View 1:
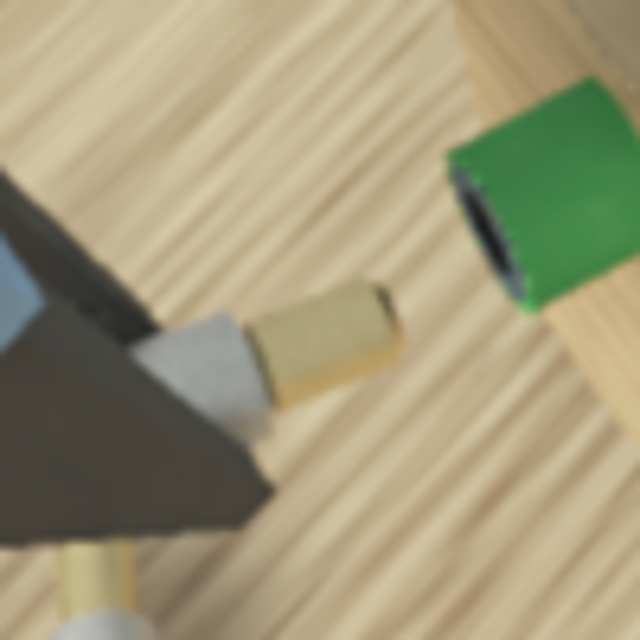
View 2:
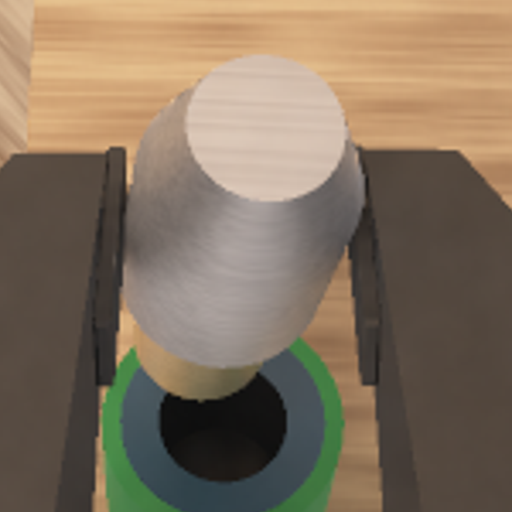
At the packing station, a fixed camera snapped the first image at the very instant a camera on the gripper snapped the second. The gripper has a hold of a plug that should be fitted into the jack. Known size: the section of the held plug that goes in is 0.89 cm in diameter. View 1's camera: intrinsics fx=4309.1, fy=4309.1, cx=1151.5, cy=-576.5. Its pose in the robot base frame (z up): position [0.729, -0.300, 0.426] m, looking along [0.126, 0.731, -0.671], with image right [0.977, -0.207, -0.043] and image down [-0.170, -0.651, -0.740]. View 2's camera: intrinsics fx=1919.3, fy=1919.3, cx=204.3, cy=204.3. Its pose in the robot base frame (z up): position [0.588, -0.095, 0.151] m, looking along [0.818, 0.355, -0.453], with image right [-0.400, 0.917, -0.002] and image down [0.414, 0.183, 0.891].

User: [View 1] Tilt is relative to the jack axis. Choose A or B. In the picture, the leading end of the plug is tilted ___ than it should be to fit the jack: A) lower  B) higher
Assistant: A
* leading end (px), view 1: (392, 314)
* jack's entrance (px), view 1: (488, 233)
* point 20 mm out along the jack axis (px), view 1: (294, 337)
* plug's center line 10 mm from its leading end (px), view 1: (289, 356)
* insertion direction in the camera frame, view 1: [0.83, -0.40, 0.39]
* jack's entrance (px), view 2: (222, 421)
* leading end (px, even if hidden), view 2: (198, 341)
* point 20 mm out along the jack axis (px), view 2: (232, 308)
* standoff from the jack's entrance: 11 mm
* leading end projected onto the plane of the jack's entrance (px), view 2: (195, 402)
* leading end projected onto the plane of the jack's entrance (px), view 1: (500, 256)
